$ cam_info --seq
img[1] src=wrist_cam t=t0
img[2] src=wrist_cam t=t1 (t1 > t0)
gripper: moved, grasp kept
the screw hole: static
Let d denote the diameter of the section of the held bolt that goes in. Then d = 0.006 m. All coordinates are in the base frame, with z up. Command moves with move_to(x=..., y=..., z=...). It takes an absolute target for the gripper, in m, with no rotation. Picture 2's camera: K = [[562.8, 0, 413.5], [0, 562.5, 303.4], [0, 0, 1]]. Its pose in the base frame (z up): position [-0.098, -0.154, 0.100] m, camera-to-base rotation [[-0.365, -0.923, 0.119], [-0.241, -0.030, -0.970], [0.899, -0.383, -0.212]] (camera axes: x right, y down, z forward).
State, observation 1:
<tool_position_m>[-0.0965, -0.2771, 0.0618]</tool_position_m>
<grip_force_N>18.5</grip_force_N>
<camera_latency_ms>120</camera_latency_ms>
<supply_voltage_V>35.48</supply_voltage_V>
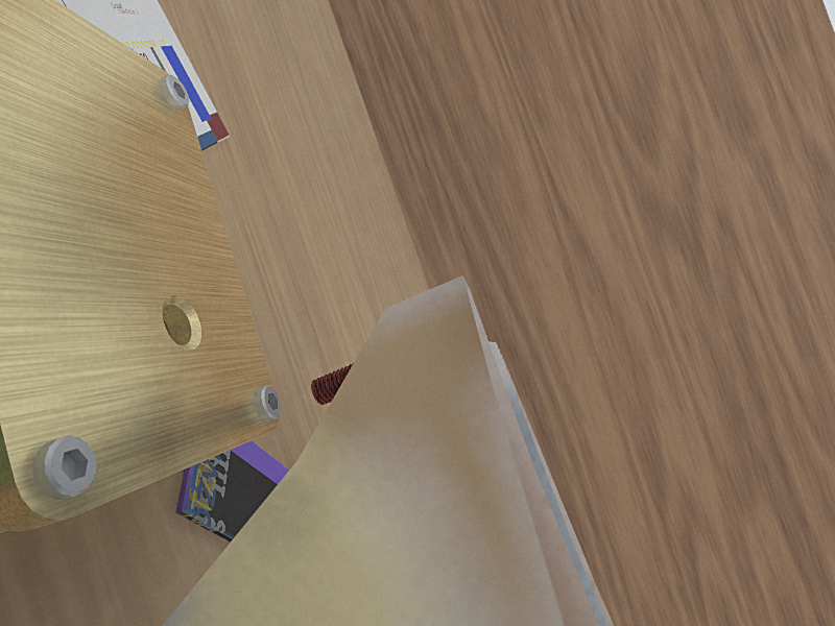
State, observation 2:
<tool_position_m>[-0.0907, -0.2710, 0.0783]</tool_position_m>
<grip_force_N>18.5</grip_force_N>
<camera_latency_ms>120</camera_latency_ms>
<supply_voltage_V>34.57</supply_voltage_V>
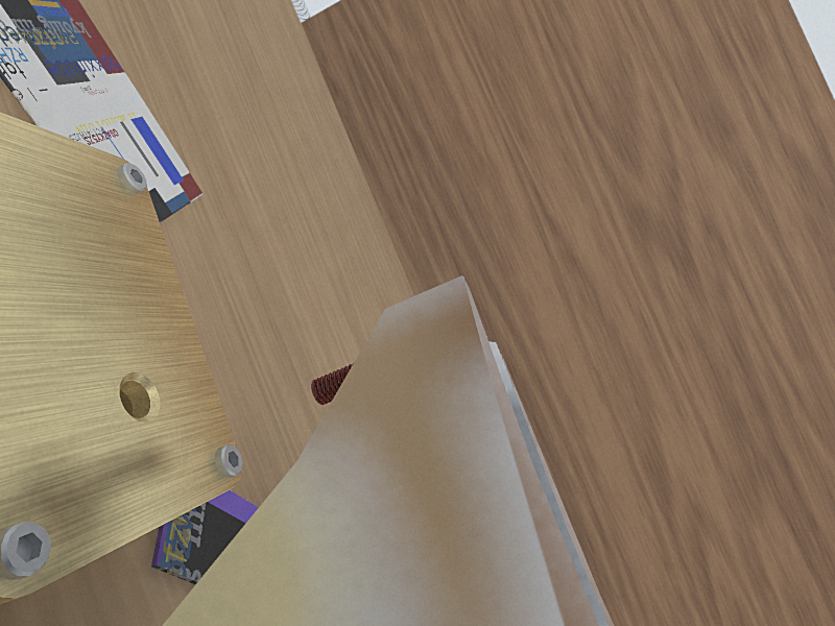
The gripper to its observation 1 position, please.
move_to(x=-0.0965, y=-0.2771, z=0.0618)

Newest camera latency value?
120 ms

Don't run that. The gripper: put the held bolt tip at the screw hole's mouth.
move_to(x=-0.0802, y=-0.2462, z=0.0566)
